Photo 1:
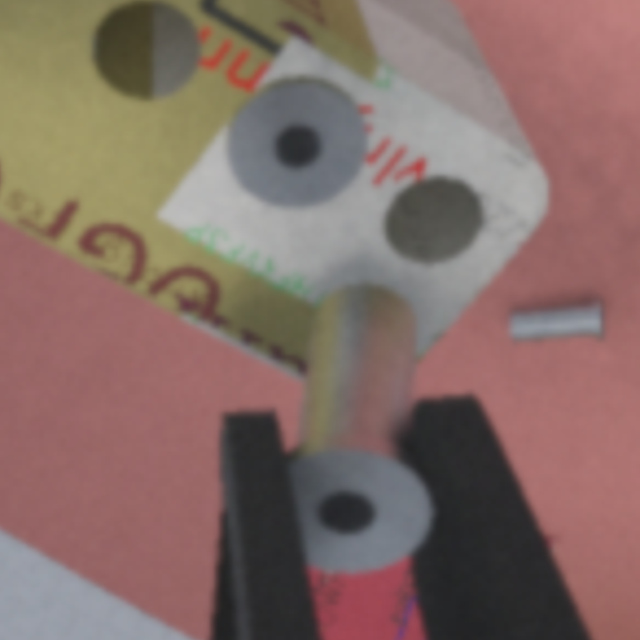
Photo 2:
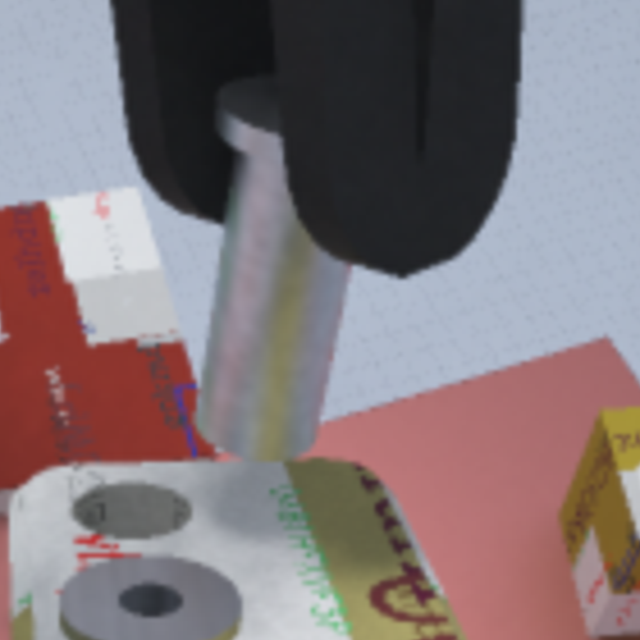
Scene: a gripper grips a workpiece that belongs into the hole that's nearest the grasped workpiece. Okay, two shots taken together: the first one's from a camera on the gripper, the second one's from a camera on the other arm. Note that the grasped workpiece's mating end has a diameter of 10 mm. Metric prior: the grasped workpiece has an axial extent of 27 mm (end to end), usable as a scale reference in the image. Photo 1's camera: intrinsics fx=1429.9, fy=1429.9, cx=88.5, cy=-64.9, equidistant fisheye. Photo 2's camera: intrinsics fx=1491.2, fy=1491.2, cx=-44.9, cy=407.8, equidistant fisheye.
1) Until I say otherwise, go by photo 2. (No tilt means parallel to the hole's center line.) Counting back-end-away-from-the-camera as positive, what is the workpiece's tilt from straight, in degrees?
-8 degrees
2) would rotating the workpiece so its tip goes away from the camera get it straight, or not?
no
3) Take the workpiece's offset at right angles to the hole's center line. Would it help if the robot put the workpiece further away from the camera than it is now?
Yes
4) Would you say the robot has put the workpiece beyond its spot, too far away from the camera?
No
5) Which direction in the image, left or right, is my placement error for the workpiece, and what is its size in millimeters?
Right, 9.9 mm
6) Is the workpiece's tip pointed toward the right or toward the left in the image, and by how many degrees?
Toward the left, 6°
